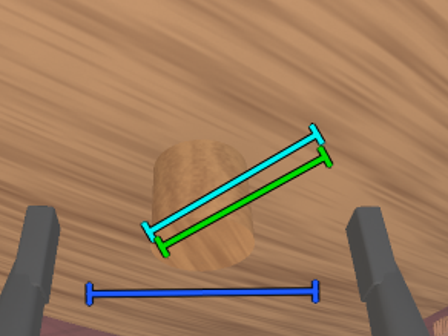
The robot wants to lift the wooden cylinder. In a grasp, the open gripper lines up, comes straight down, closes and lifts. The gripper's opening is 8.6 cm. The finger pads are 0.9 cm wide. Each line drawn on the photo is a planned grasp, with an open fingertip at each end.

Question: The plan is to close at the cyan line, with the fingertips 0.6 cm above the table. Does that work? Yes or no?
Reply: Yes
